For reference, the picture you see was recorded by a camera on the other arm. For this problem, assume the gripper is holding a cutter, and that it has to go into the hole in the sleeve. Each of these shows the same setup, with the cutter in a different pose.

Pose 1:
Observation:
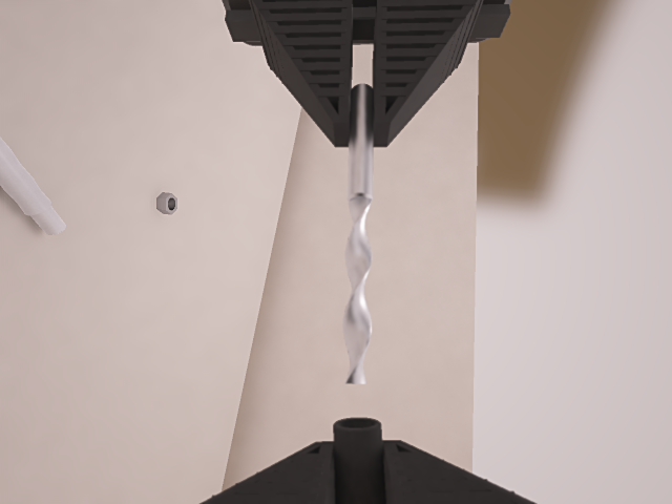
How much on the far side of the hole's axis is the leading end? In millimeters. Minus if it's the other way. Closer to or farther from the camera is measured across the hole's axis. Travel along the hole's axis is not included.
-6.0

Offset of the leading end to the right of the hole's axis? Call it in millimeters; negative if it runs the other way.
0.2
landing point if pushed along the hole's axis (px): (357, 429)
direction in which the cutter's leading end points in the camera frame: [-0.04, 0.95, -0.31]
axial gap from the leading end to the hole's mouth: 11.1 mm

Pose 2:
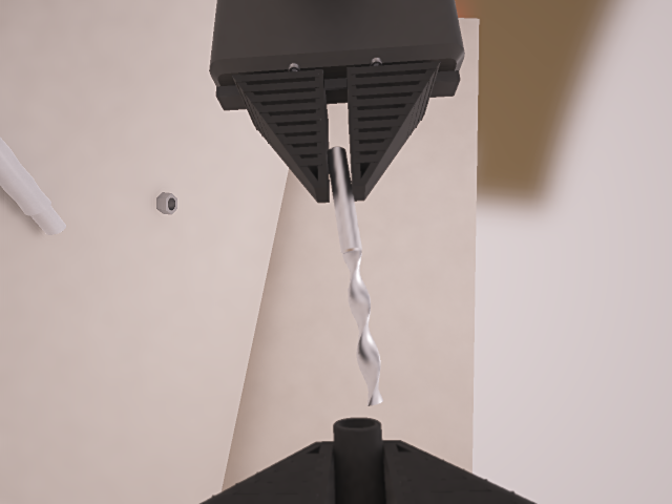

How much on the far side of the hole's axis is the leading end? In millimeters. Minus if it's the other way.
23.3

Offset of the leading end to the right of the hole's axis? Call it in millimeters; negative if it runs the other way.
5.9
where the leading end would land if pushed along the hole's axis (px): (375, 404)
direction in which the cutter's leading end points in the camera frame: [0.14, 0.96, -0.23]
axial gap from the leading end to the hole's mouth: 0.5 mm

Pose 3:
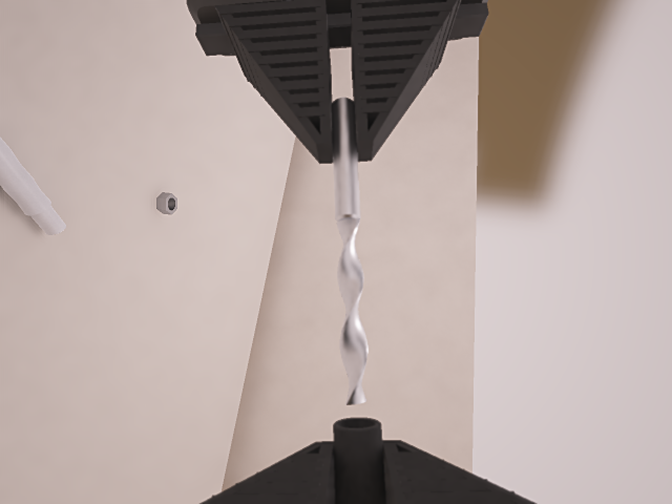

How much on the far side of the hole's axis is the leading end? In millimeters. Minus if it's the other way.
0.0

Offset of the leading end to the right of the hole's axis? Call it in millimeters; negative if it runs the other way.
0.0
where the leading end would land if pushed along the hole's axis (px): (357, 422)
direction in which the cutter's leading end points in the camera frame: [0.03, 0.97, -0.25]
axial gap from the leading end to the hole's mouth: 5.2 mm

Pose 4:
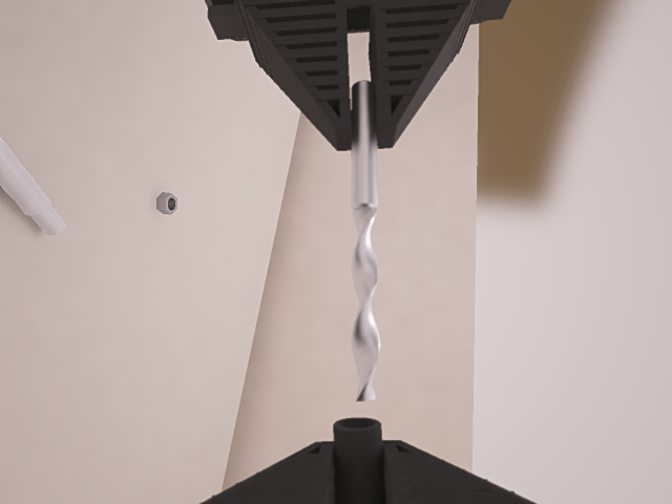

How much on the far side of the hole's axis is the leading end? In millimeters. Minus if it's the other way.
-3.8

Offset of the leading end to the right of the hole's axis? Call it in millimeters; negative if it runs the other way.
2.7
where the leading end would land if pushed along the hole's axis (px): (367, 426)
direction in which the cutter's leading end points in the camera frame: [-0.01, 0.97, -0.22]
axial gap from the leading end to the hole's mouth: 6.7 mm

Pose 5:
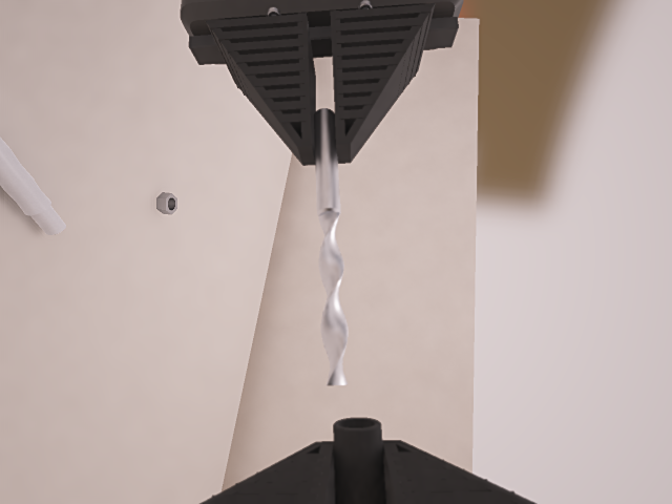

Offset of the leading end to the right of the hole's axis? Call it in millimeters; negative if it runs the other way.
-5.2
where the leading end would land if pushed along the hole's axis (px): (338, 423)
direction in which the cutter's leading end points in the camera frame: [0.05, 0.93, -0.35]
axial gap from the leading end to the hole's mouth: 9.9 mm

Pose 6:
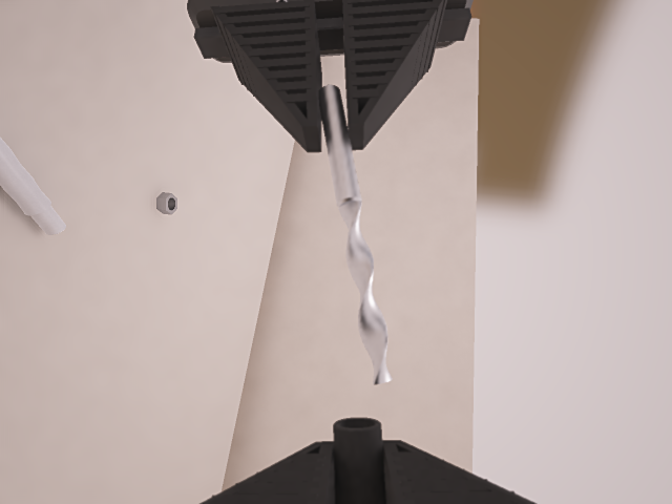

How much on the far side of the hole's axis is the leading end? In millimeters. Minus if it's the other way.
-1.2

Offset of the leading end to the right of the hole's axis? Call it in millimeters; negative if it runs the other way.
7.7
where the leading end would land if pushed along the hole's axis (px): (385, 423)
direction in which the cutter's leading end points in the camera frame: [0.16, 0.95, -0.25]
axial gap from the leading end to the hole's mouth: 10.7 mm

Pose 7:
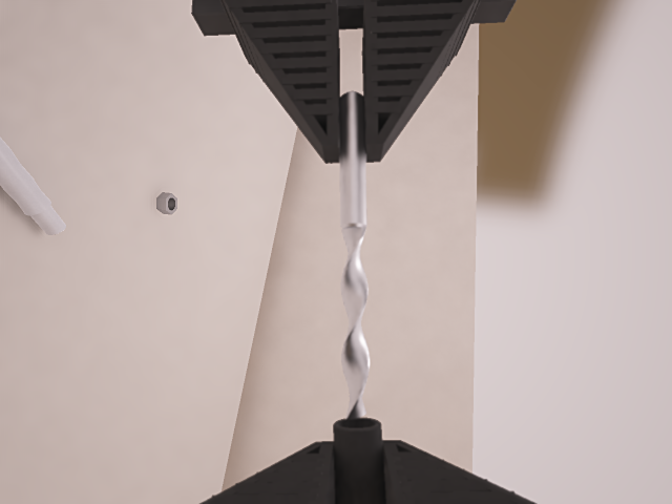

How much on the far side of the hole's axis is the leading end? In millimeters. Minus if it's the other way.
1.6

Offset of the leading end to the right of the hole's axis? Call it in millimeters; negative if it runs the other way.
-0.2
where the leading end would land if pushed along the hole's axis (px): (356, 421)
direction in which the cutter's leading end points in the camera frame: [0.00, 0.99, -0.15]
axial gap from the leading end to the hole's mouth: 1.6 mm
